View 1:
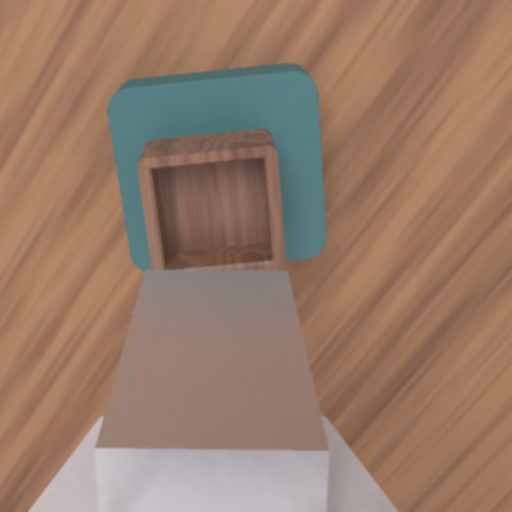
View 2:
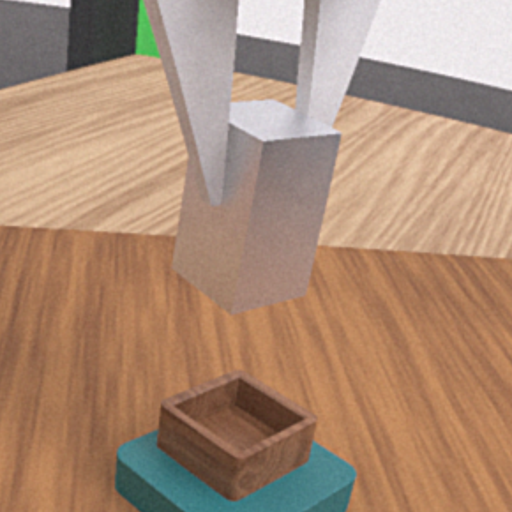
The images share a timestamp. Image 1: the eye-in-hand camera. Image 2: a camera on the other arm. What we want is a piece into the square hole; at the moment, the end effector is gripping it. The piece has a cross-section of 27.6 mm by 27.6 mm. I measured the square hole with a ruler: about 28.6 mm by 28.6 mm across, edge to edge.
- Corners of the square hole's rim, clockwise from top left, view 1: (150, 170), (264, 159), (273, 261), (165, 271)
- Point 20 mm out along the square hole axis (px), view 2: (248, 353)
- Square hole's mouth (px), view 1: (213, 217)

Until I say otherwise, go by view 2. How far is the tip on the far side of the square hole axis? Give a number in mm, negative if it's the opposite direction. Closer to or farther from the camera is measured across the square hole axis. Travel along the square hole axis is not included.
5

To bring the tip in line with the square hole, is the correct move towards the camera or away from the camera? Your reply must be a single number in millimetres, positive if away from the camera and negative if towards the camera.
-5
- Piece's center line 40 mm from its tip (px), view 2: (263, 150)
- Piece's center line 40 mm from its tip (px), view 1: (212, 490)

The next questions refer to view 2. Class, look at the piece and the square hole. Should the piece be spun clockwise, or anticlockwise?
anticlockwise

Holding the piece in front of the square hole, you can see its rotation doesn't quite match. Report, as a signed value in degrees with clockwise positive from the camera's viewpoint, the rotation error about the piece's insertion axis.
+6 degrees
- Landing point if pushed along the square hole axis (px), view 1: (216, 243)
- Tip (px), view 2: (238, 281)
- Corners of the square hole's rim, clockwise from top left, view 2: (172, 403), (239, 375), (305, 417), (239, 450)

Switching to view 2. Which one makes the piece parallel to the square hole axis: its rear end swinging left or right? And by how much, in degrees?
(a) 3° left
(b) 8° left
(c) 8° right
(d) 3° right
a
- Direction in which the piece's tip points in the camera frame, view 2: [-0.12, 0.88, 0.46]
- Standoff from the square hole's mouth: 40 mm
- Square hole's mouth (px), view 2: (239, 410)

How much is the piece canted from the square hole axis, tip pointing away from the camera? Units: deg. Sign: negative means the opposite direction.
2

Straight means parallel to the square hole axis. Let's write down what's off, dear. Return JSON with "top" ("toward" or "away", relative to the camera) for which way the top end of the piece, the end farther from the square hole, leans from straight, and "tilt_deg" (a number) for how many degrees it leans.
{"top": "toward", "tilt_deg": 2}
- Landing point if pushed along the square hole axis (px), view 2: (222, 399)
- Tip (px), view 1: (216, 334)
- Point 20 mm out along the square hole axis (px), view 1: (213, 253)

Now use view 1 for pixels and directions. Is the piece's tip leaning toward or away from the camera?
It's leaning away from the camera.

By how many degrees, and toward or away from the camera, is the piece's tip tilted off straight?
4 degrees, away from the camera.

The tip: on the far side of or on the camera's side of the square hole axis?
Far side
